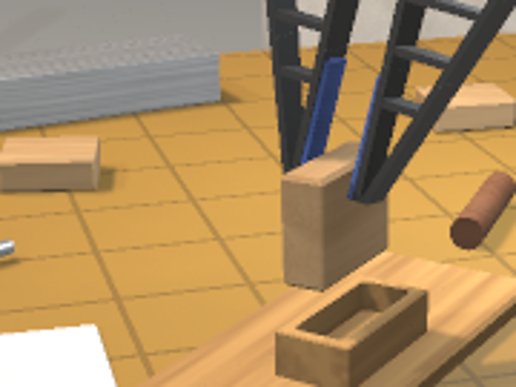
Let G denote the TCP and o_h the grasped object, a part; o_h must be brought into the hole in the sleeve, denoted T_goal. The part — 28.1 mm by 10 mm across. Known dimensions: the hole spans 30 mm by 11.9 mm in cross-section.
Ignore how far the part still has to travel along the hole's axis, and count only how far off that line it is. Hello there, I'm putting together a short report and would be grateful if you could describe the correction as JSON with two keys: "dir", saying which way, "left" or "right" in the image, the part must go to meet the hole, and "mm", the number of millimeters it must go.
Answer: {"dir": "right", "mm": 3.5}
